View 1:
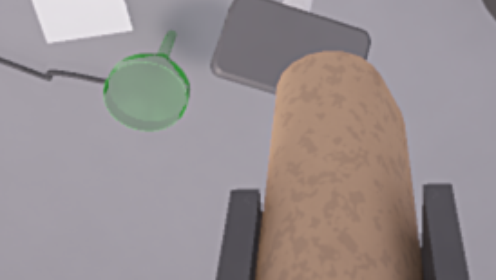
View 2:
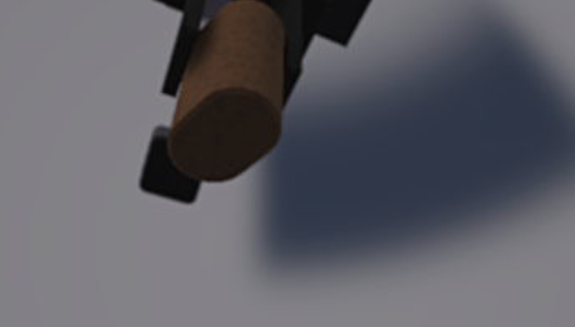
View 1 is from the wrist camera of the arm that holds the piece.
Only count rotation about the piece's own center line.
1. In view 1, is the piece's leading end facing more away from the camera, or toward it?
Away
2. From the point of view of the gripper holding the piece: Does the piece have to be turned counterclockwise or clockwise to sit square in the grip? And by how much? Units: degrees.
23 deg clockwise
